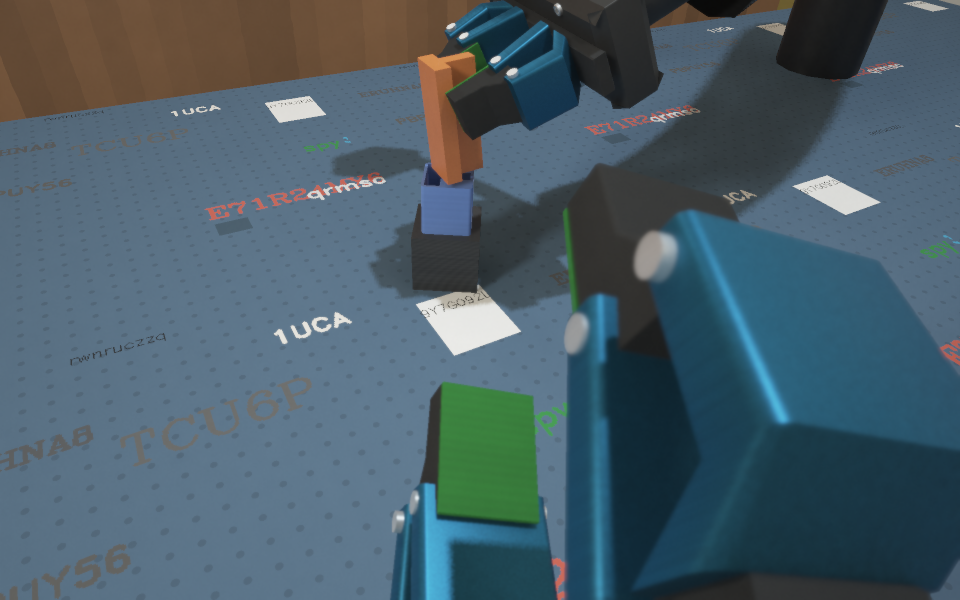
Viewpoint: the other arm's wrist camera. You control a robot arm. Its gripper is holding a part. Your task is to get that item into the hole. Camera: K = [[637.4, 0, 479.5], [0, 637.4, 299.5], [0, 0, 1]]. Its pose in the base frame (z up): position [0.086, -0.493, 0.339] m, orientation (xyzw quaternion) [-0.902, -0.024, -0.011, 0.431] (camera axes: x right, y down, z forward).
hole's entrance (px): [448, 175]
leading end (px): [460, 170]
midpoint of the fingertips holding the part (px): [445, 103]
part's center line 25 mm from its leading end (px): [455, 120]
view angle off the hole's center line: 62.0 degrees
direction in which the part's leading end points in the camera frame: [0.07, 0.78, 0.62]
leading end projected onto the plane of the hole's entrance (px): [460, 175]
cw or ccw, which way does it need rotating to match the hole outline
cw
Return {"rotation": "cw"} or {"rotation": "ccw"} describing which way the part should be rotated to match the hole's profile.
{"rotation": "cw"}
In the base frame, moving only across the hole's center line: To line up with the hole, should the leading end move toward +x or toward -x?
-x
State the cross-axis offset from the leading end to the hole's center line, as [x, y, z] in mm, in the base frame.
[-5.7, -0.6, 0.0]
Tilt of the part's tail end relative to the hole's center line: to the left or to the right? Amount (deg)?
6.5 degrees left
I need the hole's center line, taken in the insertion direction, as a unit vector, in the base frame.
[0.00, 0.00, -1.00]
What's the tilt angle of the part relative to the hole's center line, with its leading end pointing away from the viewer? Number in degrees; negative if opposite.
-0.7
